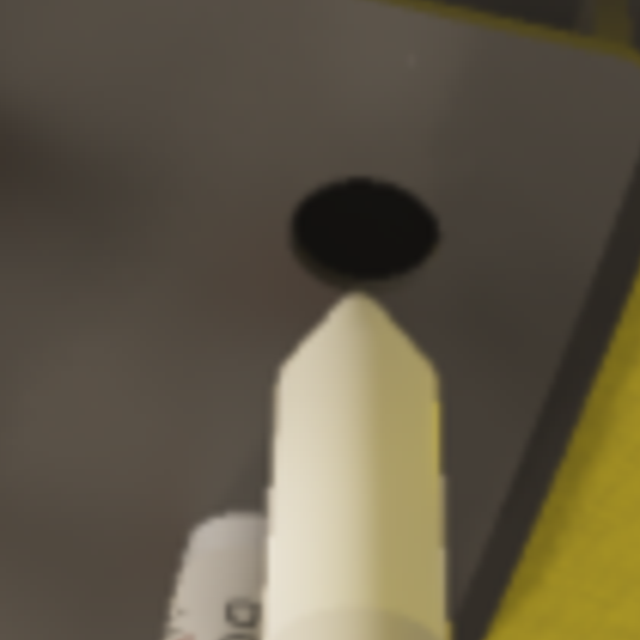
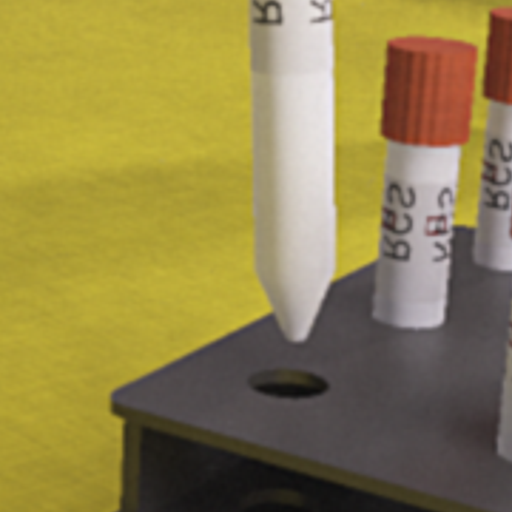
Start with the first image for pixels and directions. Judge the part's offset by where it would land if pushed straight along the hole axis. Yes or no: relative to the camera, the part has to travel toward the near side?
Yes
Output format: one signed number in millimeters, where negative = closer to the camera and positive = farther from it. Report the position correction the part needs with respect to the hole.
-2.8
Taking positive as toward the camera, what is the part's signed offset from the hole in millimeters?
-2.8 mm
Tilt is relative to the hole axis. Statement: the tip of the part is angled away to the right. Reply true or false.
false
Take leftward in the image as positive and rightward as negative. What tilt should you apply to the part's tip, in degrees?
-5°
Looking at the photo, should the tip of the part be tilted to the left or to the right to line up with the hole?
To the right.
